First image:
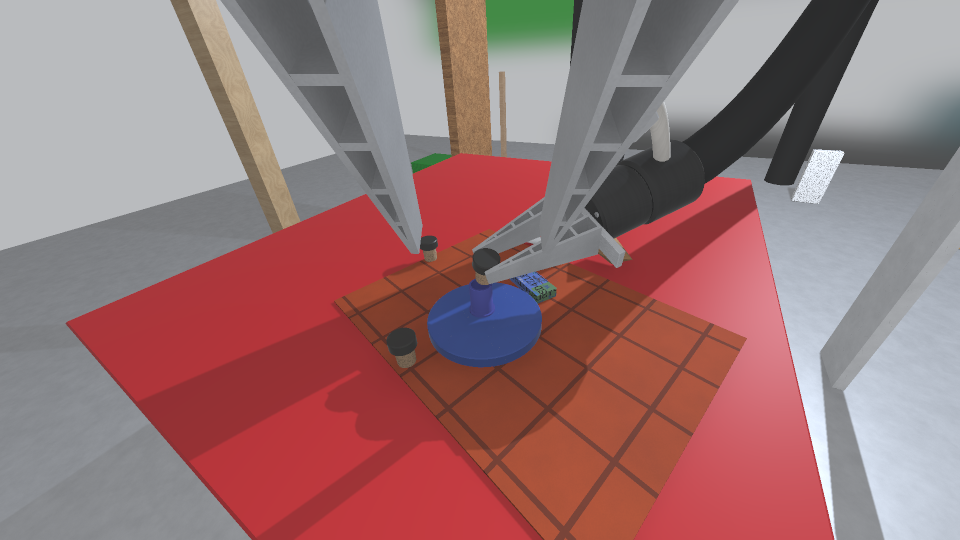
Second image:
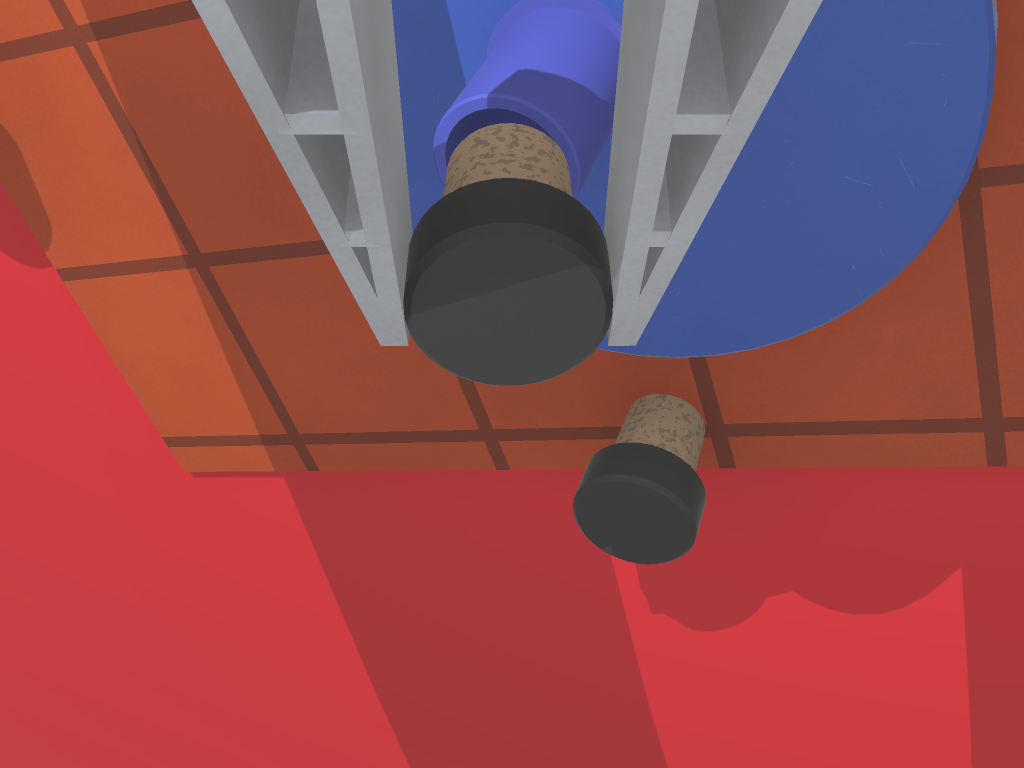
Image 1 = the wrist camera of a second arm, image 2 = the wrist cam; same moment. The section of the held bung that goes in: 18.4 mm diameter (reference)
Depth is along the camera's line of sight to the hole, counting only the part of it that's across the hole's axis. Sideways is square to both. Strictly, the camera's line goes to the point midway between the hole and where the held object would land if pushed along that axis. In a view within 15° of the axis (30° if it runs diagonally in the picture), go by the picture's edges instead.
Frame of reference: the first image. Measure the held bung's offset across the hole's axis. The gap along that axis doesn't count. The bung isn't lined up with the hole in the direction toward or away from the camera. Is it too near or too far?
Too near
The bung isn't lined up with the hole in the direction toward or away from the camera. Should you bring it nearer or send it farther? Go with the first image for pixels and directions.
Farther
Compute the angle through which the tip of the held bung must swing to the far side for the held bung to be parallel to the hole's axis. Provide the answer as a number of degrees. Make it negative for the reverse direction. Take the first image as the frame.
-18
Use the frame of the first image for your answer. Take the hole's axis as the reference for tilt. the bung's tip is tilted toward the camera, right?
no
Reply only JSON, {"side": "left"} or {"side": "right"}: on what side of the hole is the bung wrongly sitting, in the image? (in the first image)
{"side": "right"}
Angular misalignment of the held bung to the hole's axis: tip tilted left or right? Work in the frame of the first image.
left
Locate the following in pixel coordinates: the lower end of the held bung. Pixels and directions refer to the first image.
[484, 278]
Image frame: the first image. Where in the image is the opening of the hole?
[480, 284]
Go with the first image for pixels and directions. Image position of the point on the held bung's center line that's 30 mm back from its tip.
[486, 257]
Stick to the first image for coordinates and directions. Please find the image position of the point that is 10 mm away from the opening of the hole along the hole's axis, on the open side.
[479, 275]
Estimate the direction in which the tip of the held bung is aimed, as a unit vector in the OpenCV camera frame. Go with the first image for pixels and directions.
[-0.07, 0.66, 0.75]
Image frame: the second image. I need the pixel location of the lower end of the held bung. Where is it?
[508, 177]
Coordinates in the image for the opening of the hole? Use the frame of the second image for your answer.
[504, 166]
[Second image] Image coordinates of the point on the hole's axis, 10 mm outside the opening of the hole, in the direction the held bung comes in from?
[482, 201]
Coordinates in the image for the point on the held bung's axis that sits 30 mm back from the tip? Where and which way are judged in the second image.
[508, 311]
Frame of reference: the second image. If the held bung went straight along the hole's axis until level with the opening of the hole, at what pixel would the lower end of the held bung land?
[525, 149]
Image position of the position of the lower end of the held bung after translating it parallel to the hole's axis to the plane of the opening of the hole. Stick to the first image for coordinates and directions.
[484, 284]
